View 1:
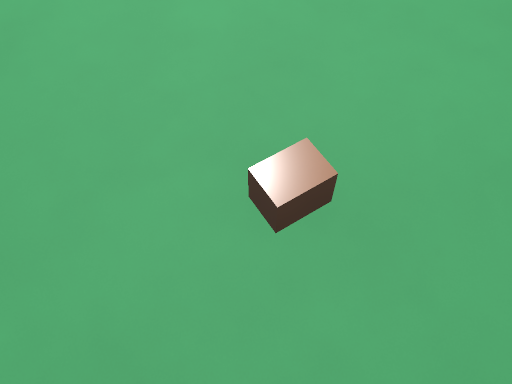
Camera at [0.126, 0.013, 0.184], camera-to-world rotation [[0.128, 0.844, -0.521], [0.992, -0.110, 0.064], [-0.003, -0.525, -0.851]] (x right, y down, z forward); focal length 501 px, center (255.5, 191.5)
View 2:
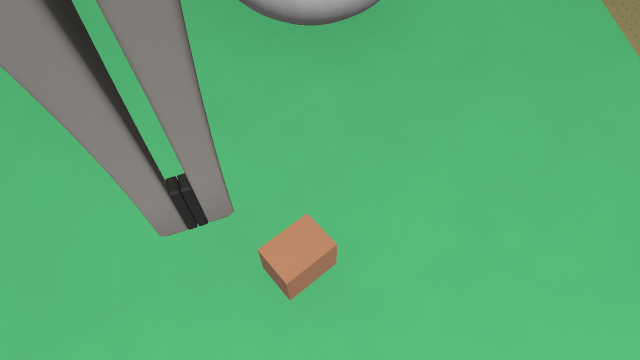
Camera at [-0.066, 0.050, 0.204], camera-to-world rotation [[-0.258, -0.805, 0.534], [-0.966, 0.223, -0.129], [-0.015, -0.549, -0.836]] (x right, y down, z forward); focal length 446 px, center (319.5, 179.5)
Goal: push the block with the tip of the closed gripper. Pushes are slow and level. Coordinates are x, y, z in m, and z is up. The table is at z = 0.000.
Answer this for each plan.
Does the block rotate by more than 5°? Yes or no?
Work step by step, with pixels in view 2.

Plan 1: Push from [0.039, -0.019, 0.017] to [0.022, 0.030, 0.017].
Center of mass: [298, 256]
Path: [405, 184] to [319, 238]
The line of the push goes through the center of mass.
That leaves almost no lever to turn it.
Answer: No
